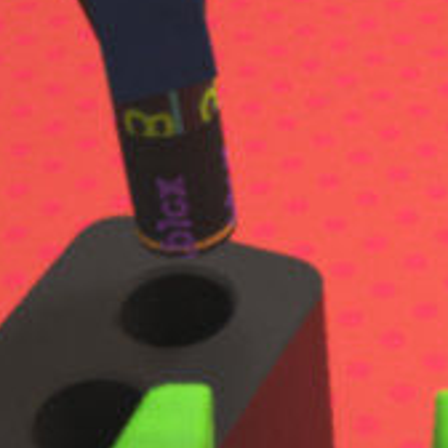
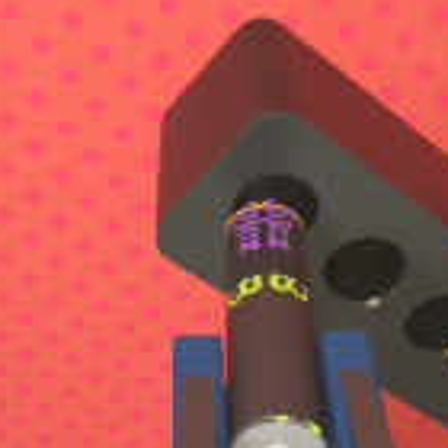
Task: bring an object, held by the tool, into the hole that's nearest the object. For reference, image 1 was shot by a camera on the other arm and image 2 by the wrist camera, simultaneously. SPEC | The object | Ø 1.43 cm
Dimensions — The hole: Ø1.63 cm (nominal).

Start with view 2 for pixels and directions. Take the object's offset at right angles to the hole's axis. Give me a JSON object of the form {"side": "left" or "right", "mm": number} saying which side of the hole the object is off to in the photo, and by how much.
{"side": "left", "mm": 2.7}

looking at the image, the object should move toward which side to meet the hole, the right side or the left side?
the right side

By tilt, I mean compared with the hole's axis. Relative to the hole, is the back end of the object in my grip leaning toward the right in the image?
No

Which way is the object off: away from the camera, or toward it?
toward

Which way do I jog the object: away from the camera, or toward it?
away

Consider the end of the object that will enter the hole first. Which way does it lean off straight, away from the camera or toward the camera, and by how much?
Toward the camera, 2°
